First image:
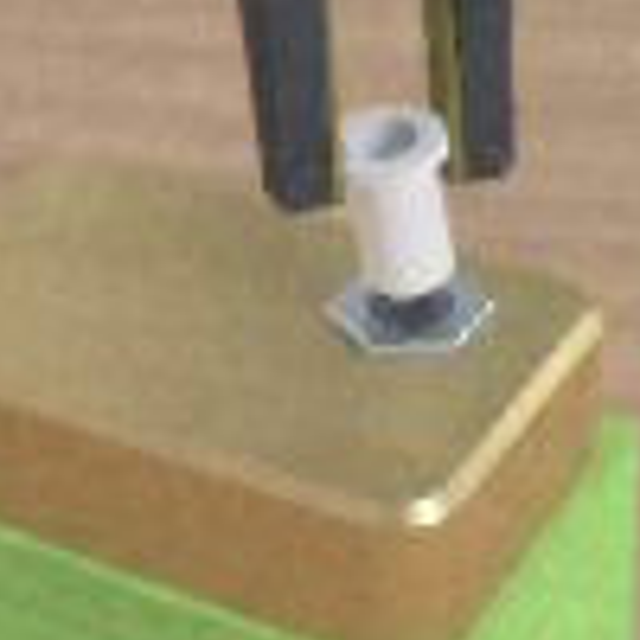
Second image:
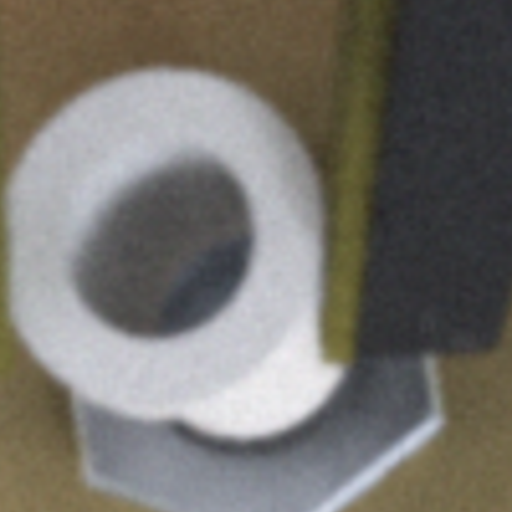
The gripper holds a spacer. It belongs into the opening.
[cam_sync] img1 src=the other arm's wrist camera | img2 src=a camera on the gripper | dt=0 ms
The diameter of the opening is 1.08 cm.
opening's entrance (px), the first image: (409, 302)
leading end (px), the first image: (409, 269)
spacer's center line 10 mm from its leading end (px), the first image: (395, 199)
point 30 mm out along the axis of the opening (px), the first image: (405, 76)
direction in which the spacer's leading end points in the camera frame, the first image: [0.21, 0.82, 0.54]
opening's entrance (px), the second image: (247, 345)
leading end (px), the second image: (245, 325)
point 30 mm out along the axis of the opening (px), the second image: (211, 205)
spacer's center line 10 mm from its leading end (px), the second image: (200, 281)
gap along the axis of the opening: 5 mm
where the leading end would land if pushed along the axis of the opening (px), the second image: (249, 343)
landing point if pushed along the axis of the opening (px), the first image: (409, 301)
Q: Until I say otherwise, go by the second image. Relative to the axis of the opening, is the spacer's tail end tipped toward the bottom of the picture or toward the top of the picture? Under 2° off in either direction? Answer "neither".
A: neither
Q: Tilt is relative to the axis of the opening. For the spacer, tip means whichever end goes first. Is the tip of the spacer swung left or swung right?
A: It's swung right.
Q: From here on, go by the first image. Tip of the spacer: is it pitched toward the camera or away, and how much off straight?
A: Away, 3°
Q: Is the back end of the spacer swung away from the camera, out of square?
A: No
